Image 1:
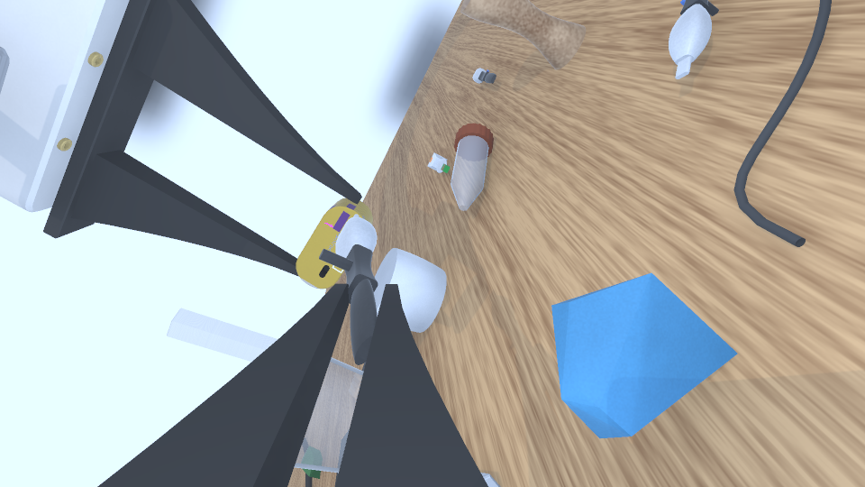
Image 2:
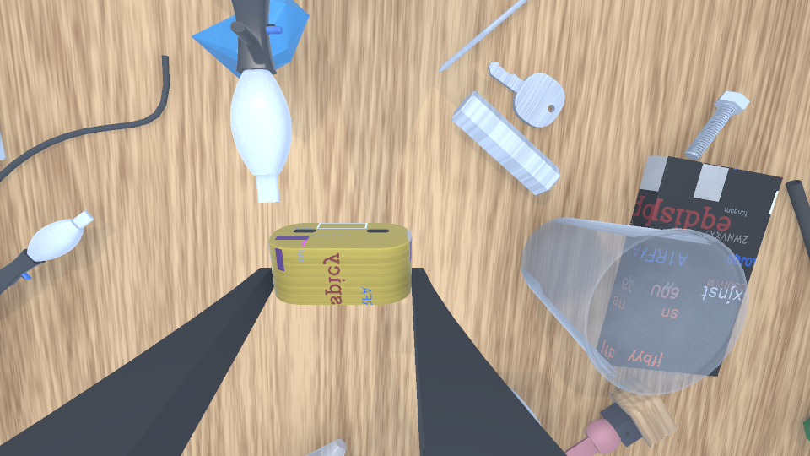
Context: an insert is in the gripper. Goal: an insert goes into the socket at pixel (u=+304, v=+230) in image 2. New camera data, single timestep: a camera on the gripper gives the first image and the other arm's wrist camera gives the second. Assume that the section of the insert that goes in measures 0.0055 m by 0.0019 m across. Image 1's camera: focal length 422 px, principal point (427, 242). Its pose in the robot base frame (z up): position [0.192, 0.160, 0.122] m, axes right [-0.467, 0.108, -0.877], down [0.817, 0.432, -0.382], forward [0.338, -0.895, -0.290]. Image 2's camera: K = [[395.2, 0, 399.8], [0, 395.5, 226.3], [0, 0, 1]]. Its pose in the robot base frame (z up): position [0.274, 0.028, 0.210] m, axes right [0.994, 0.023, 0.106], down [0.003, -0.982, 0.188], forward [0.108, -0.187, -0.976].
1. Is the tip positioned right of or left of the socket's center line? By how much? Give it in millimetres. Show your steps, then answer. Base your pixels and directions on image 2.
Tip at (269, 202), socket at (304, 230)
Gap along the axis ≈ 8.5 mm
Pushed straight in, it lands at (272, 231)
Its miss has a component of 31.8 px left
Scale that way ≈ 3.8 px/mm
Offset = 31.8 / 3.8 = 8.4 mm
Final answer: left, 8.4 mm
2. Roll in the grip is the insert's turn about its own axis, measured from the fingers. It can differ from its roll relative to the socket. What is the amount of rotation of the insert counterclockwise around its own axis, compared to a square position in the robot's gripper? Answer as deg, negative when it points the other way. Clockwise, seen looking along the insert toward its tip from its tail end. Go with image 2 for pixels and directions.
-31
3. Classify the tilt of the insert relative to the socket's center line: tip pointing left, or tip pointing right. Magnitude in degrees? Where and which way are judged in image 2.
left, 1°
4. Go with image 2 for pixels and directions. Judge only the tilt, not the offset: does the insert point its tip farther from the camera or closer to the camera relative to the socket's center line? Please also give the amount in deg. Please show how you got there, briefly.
If it were straight, the insert would be seen about 73° from end-on
It's seen about 87° from end-on
Its tail end leans 87 - 73 = 14° farther from the camera, so its tip points closer to the camera
Final answer: closer, 14°
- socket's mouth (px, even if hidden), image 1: (348, 232)
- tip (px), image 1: (354, 220)
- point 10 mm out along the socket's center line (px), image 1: (343, 240)
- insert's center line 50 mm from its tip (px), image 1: (360, 287)
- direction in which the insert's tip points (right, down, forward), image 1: [-0.19, -0.40, 0.90]
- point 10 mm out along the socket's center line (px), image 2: (301, 195)
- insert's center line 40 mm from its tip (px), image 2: (254, 42)
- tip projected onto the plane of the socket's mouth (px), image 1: (358, 214)
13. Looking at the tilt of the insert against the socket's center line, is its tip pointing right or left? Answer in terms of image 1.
left
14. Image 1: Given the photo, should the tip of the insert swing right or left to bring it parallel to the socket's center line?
right
